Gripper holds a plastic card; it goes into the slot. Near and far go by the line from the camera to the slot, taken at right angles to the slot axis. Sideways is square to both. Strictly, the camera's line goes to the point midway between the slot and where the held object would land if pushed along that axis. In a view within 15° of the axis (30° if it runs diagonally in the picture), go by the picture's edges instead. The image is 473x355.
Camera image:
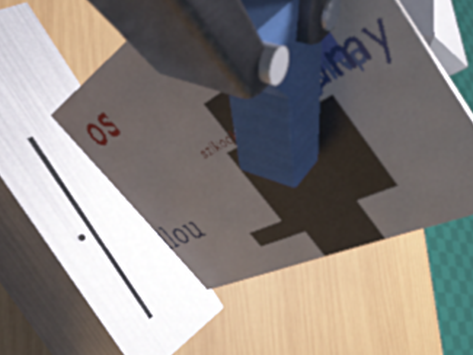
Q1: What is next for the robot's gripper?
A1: Tilt the plastic card's back end 4° further from the camera, pivoting on its tip. Turn it 10° clockwise, as seen from its back end. Then guide it straight in.
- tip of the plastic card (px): (133, 206)
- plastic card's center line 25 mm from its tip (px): (189, 176)
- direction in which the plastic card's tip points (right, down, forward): [-0.64, 0.21, 0.74]
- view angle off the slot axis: 31°
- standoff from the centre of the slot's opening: 20.5 mm
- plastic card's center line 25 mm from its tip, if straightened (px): (194, 172)
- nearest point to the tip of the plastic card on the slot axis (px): (133, 208)
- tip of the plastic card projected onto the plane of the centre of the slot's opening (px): (93, 229)
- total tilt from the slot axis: 4°
